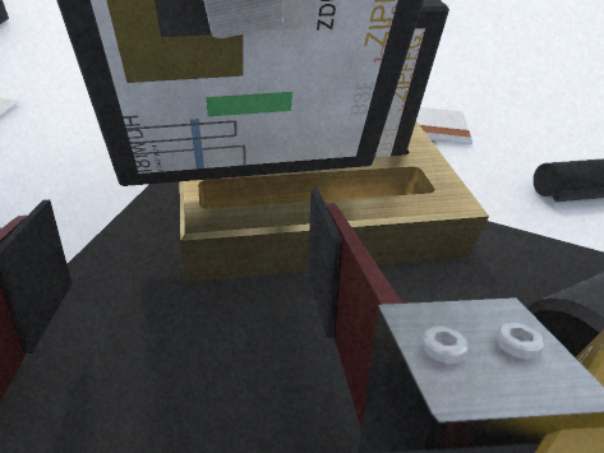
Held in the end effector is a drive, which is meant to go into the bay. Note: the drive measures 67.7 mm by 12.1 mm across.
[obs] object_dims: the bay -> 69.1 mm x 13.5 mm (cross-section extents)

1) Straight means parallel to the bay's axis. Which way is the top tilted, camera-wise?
Toward the camera.
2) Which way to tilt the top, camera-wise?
Away from the camera.
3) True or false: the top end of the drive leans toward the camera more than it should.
True
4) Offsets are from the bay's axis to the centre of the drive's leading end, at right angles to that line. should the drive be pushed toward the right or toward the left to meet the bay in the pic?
toward the right
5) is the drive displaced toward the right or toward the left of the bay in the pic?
toward the left
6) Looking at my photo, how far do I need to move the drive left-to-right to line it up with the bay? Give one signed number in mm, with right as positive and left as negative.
+20.1 mm
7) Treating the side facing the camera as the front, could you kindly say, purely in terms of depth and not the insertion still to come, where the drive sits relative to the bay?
In front of it
